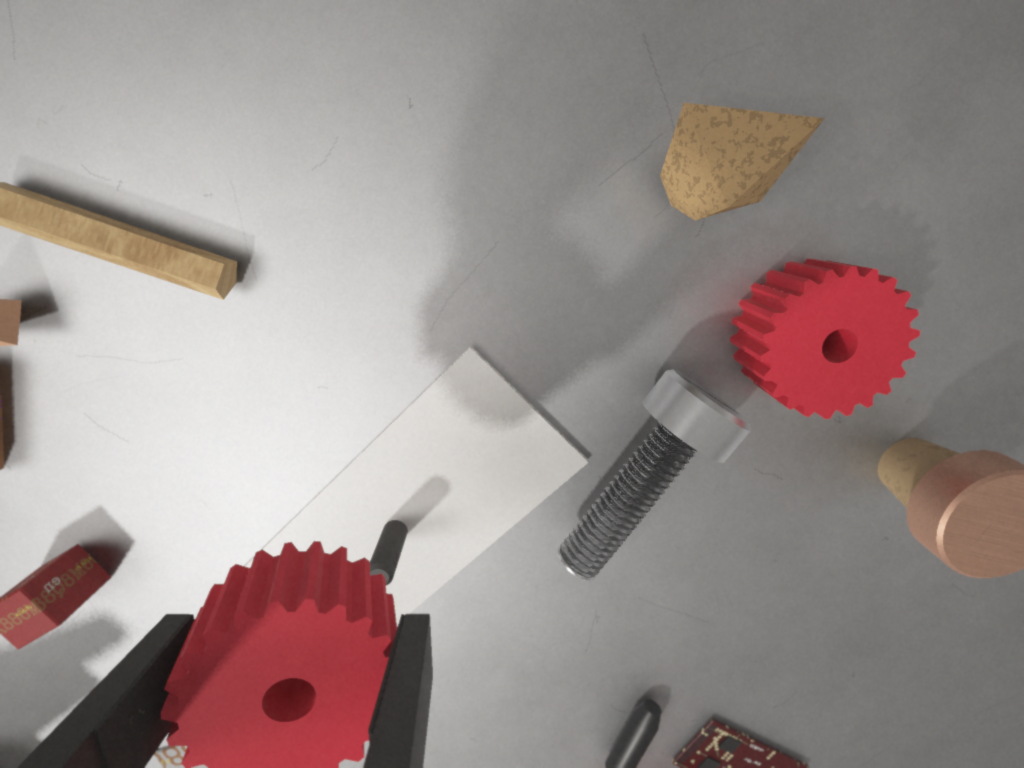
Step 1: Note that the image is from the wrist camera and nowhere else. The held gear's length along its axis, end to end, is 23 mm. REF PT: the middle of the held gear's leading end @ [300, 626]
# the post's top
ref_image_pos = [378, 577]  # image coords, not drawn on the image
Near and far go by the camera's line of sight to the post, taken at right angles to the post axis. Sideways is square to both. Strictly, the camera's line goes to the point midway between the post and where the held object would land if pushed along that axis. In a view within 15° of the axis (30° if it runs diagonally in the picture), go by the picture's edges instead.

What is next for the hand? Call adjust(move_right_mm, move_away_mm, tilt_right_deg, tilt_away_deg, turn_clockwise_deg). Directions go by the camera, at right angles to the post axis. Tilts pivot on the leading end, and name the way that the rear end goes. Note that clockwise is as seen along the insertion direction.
adjust(14.2, 11.3, -12, 11, 0)

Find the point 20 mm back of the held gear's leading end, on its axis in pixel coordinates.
[291, 689]

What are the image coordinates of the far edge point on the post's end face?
[375, 585]

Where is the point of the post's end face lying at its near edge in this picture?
[382, 569]

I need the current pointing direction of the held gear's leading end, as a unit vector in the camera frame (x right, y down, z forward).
[-0.27, -0.22, 0.94]

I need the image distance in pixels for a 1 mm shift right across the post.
3.2

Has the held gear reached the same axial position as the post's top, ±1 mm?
no

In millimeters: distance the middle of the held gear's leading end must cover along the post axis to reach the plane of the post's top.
38.2 mm

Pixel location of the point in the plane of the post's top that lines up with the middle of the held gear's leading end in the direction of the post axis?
[347, 533]
